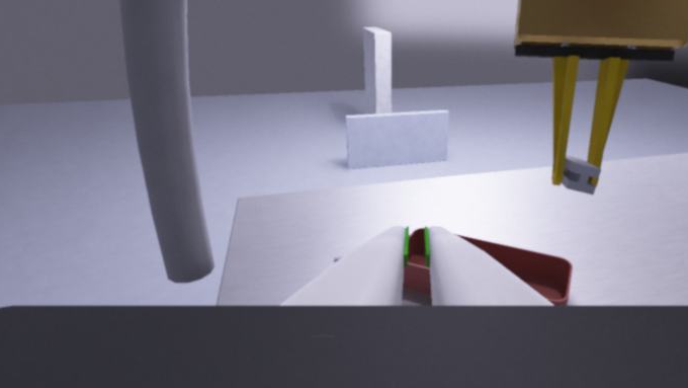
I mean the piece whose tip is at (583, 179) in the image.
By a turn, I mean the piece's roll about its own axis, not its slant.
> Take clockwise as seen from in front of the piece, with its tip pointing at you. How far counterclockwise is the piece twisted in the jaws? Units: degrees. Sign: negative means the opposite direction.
-9
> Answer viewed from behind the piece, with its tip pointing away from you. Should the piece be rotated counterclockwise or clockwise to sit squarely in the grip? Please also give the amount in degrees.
9 degrees clockwise
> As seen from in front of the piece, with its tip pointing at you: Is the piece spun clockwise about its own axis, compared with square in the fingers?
Yes
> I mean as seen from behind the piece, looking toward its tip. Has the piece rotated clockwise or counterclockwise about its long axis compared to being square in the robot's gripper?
Counterclockwise
